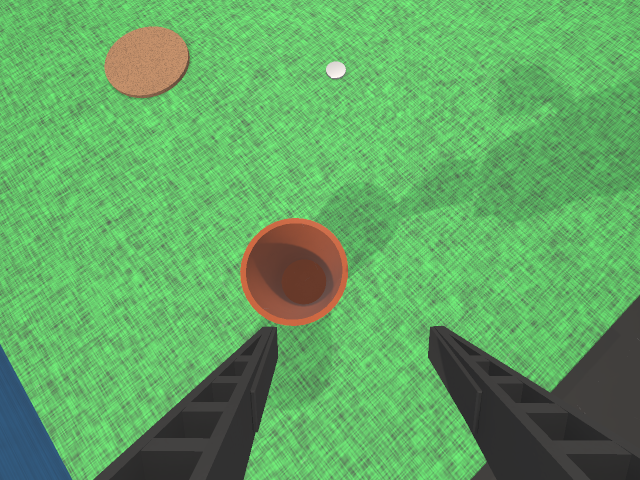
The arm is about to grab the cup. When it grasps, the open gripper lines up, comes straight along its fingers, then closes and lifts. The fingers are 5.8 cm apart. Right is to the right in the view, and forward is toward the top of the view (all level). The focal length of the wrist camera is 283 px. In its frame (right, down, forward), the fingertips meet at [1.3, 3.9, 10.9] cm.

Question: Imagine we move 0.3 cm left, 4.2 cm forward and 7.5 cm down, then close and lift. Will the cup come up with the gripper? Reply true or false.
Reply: true

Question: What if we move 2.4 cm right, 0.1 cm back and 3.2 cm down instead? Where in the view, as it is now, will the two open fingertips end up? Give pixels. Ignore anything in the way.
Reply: [336, 337] and [455, 336]

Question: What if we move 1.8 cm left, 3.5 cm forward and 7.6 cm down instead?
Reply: [272, 274] and [357, 274]

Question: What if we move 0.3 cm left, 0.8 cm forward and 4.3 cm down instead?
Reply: [285, 316] and [393, 316]

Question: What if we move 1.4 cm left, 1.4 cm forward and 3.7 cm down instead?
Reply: [263, 305] and [373, 304]

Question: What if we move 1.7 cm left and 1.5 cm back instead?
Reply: [232, 385] and [387, 385]

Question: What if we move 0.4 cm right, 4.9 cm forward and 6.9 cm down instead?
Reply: [303, 252] and [390, 251]

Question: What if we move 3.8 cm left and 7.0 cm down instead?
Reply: [236, 329] and [328, 328]
